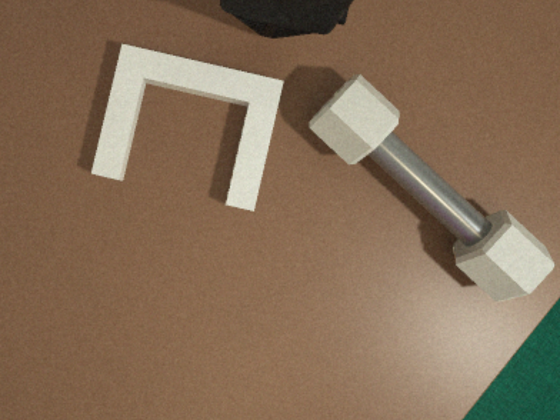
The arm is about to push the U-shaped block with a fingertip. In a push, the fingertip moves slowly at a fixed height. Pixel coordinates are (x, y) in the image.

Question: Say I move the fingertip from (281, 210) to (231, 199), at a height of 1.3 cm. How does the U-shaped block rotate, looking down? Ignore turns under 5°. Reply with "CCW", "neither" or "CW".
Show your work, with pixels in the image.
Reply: In the image, it goes mostly left.
The center of mass is at (191, 114).
The push's line passes below the center of mass.
Pushing left, below the center of mass, turns it clockwise.
Answer: CW
